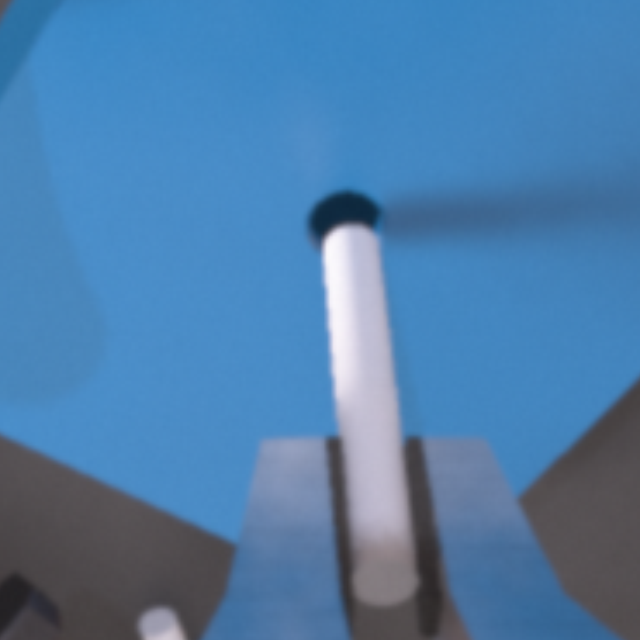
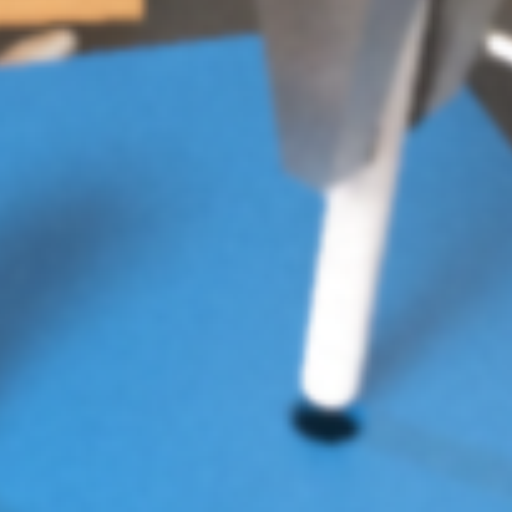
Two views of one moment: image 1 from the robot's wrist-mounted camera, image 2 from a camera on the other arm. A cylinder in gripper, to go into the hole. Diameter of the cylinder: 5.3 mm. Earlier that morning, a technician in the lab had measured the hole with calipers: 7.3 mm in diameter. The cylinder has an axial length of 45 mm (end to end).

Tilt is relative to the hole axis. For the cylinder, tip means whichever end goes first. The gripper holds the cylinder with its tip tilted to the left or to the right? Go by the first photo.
The tip is tilted to the right.
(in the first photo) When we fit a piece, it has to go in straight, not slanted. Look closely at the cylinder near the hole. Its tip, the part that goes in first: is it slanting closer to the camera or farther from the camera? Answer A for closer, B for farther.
A
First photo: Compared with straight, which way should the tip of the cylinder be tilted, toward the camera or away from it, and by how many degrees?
Away from the camera, 2°
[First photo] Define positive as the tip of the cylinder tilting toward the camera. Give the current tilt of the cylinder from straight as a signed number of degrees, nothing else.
2
